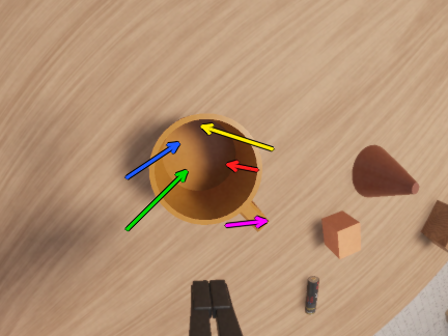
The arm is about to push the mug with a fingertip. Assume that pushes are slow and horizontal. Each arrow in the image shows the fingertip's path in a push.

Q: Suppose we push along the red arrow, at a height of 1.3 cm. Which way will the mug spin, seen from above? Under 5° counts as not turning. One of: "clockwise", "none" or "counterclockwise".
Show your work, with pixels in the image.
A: The push goes from [256, 170] to [228, 164].
In the image, it goes mostly left.
The center of mass is at [207, 165]. Projected to the push's height, it's at [205, 161].
The push's line passes through the center of mass.
Pushing left, through the center of mass, slides it with almost no turn.
Answer: none
